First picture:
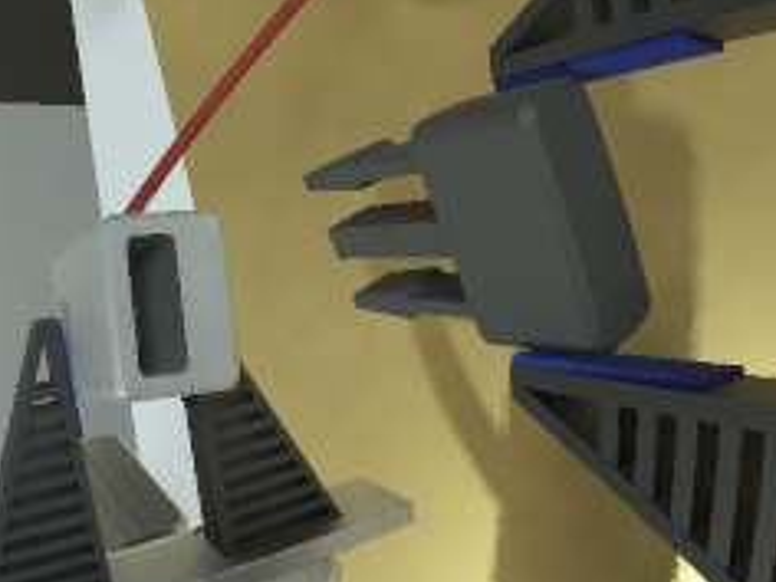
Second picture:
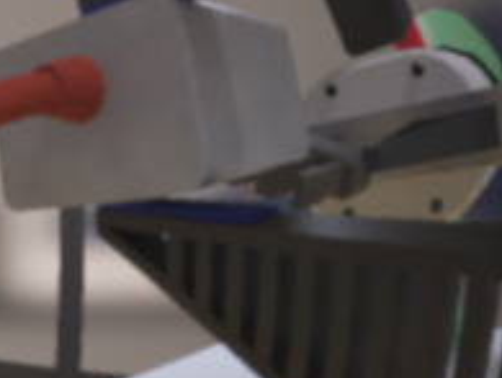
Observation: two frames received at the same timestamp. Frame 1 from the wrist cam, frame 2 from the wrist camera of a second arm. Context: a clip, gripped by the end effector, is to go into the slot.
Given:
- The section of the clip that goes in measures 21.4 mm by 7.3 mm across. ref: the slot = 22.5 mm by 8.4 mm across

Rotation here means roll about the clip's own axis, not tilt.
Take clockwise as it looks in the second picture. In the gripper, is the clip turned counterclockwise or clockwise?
clockwise
